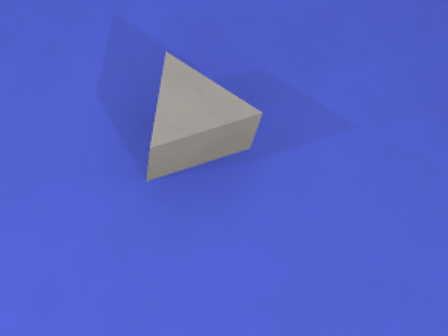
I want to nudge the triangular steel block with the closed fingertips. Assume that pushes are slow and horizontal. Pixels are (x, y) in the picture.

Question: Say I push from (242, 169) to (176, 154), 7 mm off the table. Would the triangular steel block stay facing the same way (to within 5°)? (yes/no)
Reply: no
